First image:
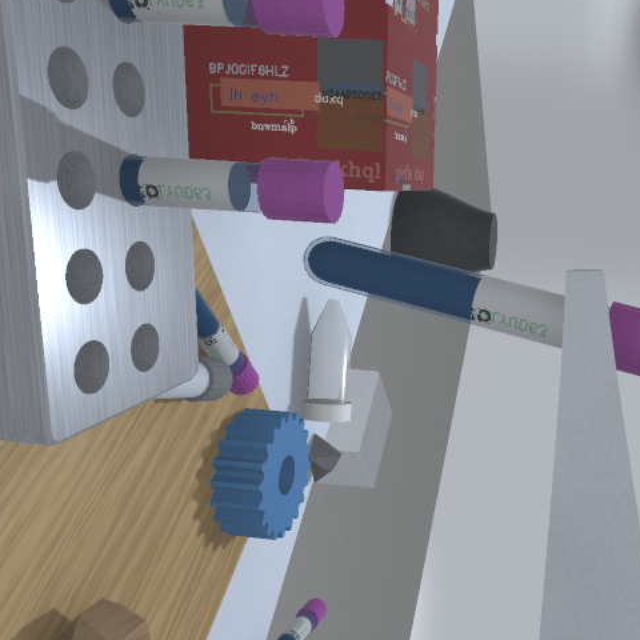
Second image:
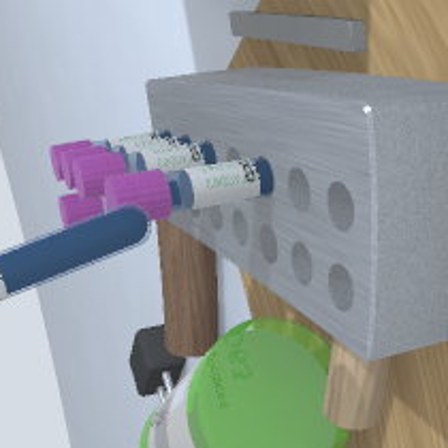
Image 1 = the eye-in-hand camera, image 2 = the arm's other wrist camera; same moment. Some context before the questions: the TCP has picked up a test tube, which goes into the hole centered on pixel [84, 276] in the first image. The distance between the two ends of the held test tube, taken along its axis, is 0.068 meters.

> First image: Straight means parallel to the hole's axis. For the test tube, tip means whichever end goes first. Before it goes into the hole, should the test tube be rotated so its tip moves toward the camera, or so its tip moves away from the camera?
It should be rotated so its tip moves toward the camera.
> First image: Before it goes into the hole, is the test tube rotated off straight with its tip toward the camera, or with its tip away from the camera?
It's rotated with its tip away from the camera.
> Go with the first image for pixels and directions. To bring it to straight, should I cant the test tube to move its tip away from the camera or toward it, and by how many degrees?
Tip toward the camera, 6.5°
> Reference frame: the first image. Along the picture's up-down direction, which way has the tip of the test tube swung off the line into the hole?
Upward
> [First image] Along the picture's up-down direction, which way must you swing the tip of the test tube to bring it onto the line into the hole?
Downward
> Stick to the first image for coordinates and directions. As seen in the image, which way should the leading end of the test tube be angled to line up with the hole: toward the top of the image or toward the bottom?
bottom
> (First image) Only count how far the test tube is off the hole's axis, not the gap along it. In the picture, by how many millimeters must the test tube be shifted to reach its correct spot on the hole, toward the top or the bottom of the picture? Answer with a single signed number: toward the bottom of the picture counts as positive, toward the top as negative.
+6.5 mm
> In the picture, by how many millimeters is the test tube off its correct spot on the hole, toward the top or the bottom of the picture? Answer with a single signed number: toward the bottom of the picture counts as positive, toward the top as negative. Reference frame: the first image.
-6.5 mm
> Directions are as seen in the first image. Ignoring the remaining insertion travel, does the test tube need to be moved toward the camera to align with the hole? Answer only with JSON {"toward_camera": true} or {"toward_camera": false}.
{"toward_camera": true}
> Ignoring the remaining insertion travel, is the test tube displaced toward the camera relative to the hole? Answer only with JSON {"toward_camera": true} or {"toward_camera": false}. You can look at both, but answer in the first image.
{"toward_camera": false}
